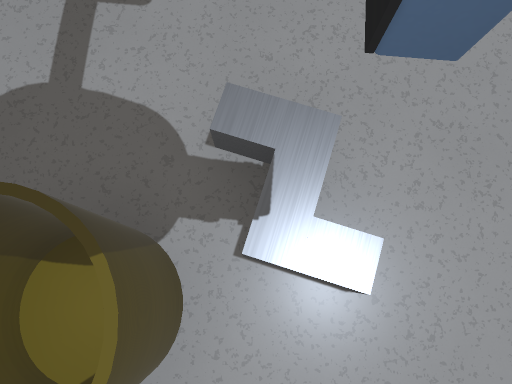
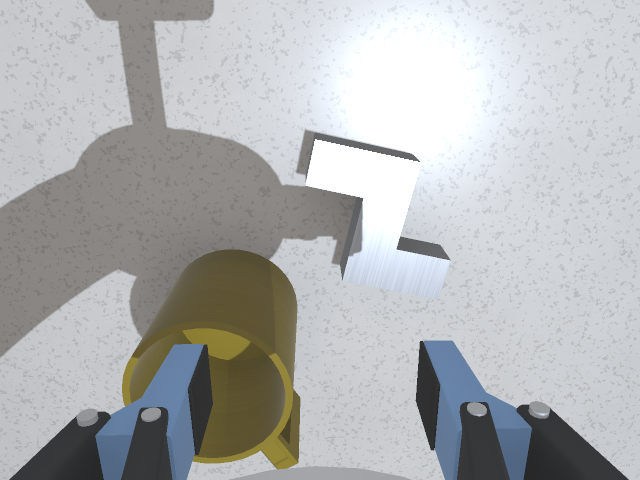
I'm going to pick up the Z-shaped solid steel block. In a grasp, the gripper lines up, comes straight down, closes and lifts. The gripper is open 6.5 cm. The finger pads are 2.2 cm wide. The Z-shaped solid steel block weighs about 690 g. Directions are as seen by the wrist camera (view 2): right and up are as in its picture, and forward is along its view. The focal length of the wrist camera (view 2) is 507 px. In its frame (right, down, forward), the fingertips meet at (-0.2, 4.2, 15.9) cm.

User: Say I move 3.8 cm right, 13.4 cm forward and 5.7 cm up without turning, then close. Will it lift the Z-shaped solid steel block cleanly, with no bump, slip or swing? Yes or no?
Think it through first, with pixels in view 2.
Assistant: Open fingertips: (325, 214) and (438, 213)
Their height above the table: 0.7 cm
Way in: clear.
The fingers overlap it by 1.8 cm from their tips.
Width at the pads: 2.9 cm
Once gripped, the pads press on it head-on.
Weight: about 690 g
Center of mass: (377, 217), 0.0 cm horizontally from the middle of where it's gripped
The pads can hold that.
Answer: Yes

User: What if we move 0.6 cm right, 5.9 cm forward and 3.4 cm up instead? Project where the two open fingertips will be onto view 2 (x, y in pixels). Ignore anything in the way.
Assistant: (255, 259) and (405, 257)

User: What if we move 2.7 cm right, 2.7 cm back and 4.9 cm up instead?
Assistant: (293, 212) and (541, 209)
